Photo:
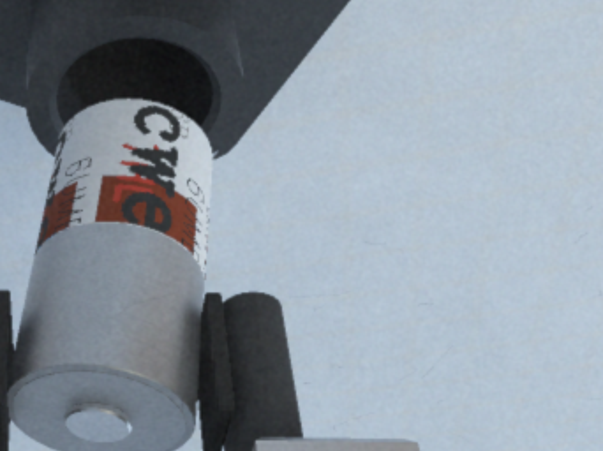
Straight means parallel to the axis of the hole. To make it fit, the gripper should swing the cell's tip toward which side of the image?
Left
